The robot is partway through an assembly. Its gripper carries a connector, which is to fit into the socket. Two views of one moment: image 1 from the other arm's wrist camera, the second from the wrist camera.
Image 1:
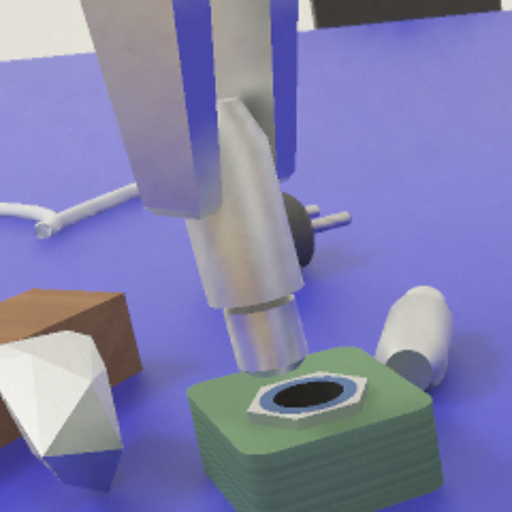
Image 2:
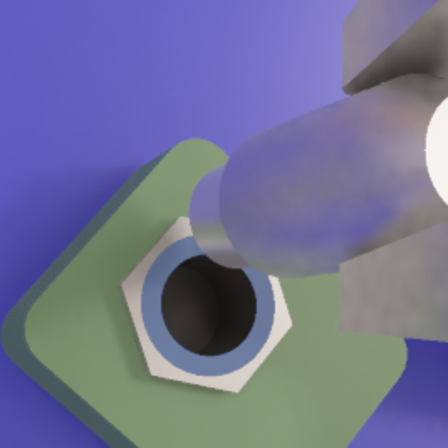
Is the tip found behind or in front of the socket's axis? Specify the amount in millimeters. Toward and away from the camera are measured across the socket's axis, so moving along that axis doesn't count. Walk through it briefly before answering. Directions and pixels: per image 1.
Image 1: tip at (276, 369), socket at (308, 394)
Image 2: tip at (229, 218), socket at (209, 305)
Let g be the gap along the axis, d the offset away from image 1's camera, and s the offset to the right in image 1
s ≈ -4.8 mm
In image 1 it looks 5.4 mm out along the axis: 0.94 g + 0.35 d = 5.4
In image 2 it looks -9.8 mm across the axis (down is positive): 0.93 d + 0.38 s = -9.8
Solving: g = 8.9 mm, d = -8.6 mm
Answer: In front, 8.6 mm

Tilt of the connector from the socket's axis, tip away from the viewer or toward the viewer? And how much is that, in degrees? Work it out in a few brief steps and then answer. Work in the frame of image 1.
If it were straight, the connector would be seen about 71° from end-on
It's seen about 74° from end-on
Its tail end leans 74 - 71 = 3° away from the viewer, so its tip points toward the viewer
Answer: Toward, 3°

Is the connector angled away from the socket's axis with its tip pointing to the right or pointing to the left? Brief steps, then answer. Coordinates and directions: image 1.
Tip at (276, 369)
30 mm back along its center line: (232, 203)
If it were straight, that would be at (243, 203)
The difference has a component of 11.2 px to the left
At about 6.19 px/mm, that's 11.2 / 6.19 = 1.8 mm
Its tail end leans asin(1.8 / 30) = 3° that way, so its tip points to the right
Answer: Right

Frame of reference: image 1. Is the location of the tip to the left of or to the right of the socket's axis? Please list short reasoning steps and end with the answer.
Tip at (276, 369), socket at (308, 394)
Gap along the axis ≈ 9.0 mm
Pushed straight in, it lands at (285, 415)
Its miss has a component of 27.2 px to the left
Scale that way ≈ 5.62 px/mm
Offset = 27.2 / 5.62 = 4.8 mm
Answer: Left
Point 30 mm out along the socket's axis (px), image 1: (280, 239)
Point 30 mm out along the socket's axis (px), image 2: (310, 286)
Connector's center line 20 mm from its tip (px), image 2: (314, 196)
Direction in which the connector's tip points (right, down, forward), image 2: [-0.47, -0.02, 0.88]
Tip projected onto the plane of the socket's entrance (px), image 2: (204, 227)

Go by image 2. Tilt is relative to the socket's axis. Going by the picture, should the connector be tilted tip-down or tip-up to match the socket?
tip-down
